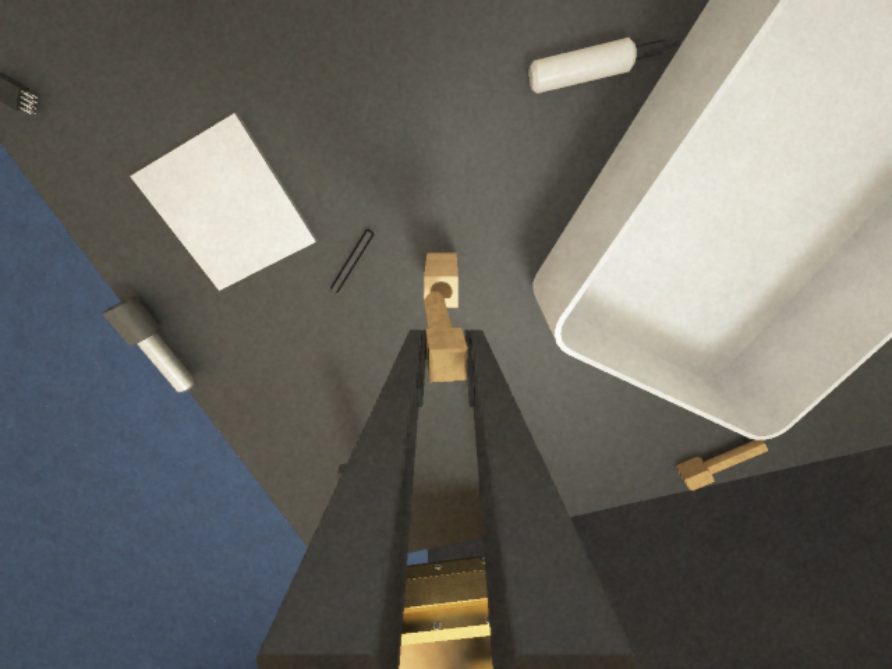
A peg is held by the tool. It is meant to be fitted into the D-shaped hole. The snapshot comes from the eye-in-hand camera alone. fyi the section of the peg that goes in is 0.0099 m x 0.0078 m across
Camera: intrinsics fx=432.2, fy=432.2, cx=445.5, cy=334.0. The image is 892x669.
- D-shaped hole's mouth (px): (441, 292)
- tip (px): (434, 301)
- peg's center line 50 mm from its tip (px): (445, 354)
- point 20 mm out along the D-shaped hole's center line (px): (440, 308)
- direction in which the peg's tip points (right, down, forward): [-0.11, -0.47, 0.88]
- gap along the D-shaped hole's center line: 9 mm
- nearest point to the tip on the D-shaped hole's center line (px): (441, 299)
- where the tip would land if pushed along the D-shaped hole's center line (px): (435, 293)
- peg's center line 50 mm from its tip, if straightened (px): (431, 353)

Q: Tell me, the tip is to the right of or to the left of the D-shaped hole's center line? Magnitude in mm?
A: left, 3 mm

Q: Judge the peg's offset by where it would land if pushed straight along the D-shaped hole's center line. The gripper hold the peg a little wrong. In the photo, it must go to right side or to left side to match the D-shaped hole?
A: Right side

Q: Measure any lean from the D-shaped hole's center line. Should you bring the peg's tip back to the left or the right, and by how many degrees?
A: The right, 6°

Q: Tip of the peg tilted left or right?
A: Left

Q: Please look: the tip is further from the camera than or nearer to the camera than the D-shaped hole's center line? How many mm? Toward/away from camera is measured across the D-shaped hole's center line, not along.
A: further, 1 mm
